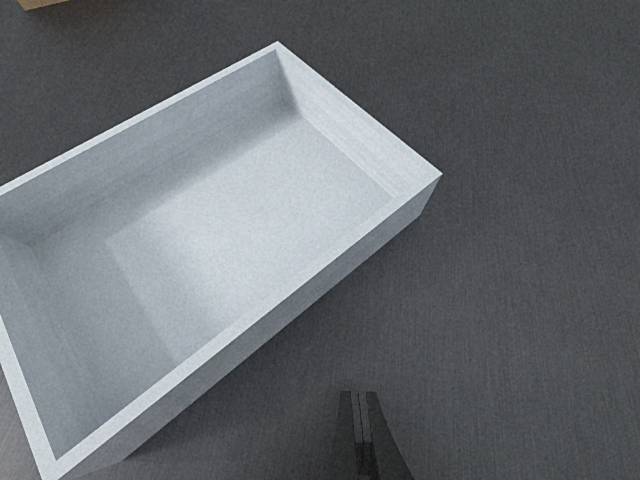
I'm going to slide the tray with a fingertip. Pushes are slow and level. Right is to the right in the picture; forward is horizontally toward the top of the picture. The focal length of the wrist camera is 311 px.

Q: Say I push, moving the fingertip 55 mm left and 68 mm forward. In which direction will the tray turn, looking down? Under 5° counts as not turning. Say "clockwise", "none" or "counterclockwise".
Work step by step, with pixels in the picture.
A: The push goes from [357, 405] to [219, 224].
In the picture, it goes mostly up.
The center of mass is at [217, 221]. Projected to the push's height, it's at [219, 225].
The push's line passes through the center of mass.
Pushing up, through the center of mass, slides it with almost no turn.
Answer: none

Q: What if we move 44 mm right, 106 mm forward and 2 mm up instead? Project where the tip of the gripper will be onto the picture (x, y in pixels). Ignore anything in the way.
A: [441, 147]
